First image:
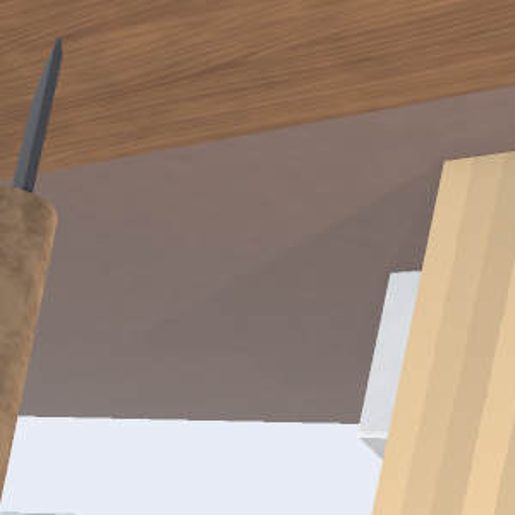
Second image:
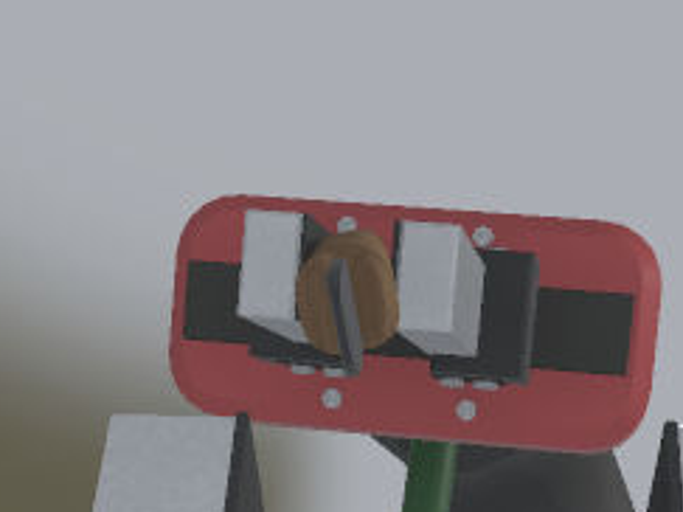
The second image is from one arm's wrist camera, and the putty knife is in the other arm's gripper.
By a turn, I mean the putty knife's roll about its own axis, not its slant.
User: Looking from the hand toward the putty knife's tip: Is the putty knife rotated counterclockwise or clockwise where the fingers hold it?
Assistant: clockwise
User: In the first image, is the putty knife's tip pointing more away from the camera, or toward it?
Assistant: away
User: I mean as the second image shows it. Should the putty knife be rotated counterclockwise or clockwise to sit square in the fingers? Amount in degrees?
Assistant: clockwise, 15°
